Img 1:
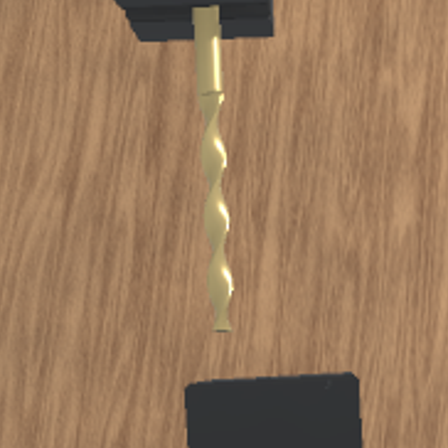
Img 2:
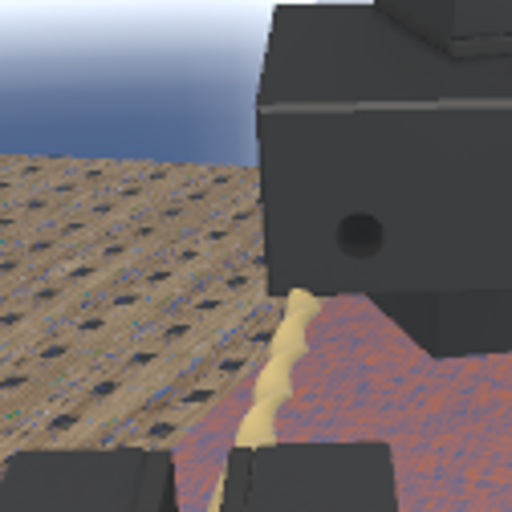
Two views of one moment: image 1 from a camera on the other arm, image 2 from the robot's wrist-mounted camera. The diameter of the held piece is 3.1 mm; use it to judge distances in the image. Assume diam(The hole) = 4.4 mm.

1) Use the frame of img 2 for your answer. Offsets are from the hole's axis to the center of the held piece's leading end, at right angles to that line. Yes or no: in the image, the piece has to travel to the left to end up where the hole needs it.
No
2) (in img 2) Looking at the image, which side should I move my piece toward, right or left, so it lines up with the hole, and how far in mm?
Right, 4 mm
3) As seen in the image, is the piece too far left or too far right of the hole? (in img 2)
Too far left
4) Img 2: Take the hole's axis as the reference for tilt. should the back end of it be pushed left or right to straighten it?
right
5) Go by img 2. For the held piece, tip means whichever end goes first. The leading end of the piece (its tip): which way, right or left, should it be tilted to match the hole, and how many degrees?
Left, 6°
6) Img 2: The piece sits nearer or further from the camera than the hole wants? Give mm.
Further, 4 mm.
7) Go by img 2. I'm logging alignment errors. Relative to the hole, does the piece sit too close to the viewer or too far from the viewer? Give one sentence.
It sits too far from the viewer.
